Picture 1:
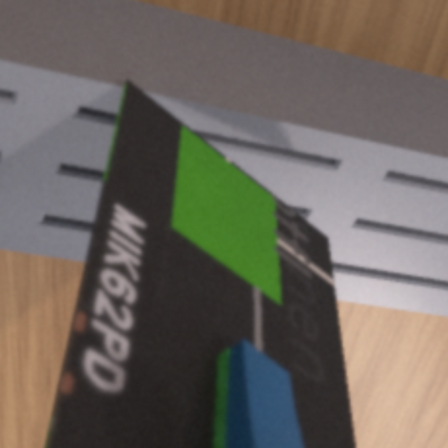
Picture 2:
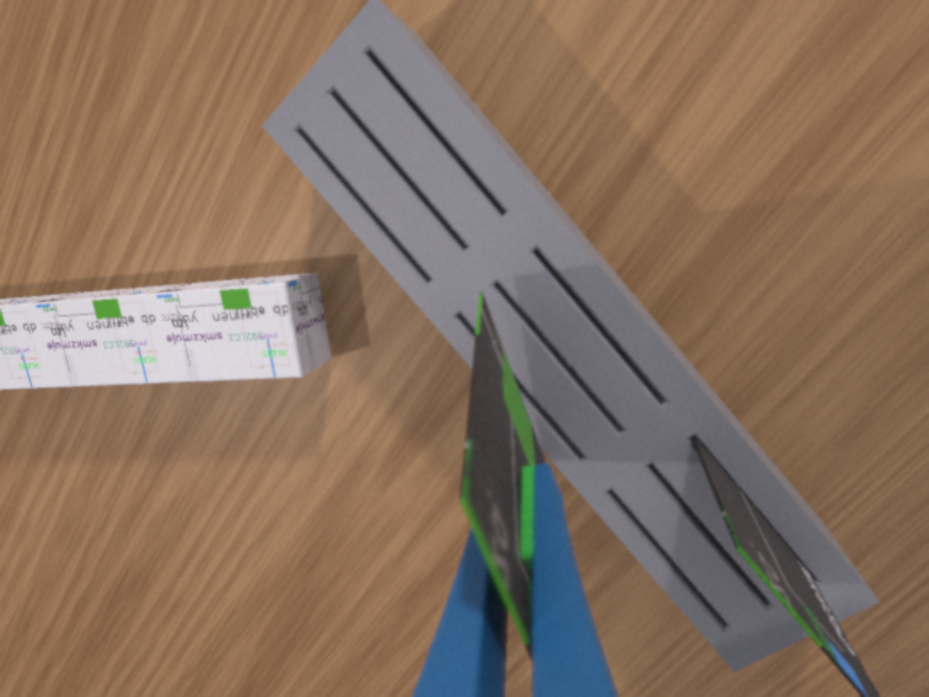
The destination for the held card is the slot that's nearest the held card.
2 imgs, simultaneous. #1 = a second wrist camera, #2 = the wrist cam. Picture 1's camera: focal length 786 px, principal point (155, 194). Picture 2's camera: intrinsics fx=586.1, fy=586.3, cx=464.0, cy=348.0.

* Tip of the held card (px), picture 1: (233, 164)
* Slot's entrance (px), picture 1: (214, 139)
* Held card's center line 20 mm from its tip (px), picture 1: (232, 232)
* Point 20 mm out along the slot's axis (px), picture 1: (232, 207)
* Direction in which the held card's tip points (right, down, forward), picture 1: [0.08, -0.62, 0.78]
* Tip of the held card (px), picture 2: (514, 380)
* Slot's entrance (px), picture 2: (520, 388)
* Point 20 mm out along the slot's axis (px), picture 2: (511, 414)
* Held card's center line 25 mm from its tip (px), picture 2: (516, 427)
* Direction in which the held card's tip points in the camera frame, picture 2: [0.05, -0.39, 0.92]
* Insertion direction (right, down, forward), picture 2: [0.20, -0.26, 0.94]
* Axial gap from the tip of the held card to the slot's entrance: 4.8 mm
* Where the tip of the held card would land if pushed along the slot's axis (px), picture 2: (516, 375)
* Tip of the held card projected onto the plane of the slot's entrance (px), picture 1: (228, 148)
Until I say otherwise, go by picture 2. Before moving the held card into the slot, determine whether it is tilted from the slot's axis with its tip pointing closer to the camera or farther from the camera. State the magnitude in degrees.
4.8° closer
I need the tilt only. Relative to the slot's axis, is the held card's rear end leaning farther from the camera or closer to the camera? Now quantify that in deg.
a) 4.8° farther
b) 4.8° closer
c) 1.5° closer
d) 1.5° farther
a
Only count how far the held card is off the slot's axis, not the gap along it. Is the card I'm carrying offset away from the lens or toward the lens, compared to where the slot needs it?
It's offset toward the lens.
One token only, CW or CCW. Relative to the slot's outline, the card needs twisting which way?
CCW
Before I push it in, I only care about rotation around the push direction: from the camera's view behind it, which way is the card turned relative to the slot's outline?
Clockwise
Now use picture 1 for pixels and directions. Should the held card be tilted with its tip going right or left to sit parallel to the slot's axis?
Left
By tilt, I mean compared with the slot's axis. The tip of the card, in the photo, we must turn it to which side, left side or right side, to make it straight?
left
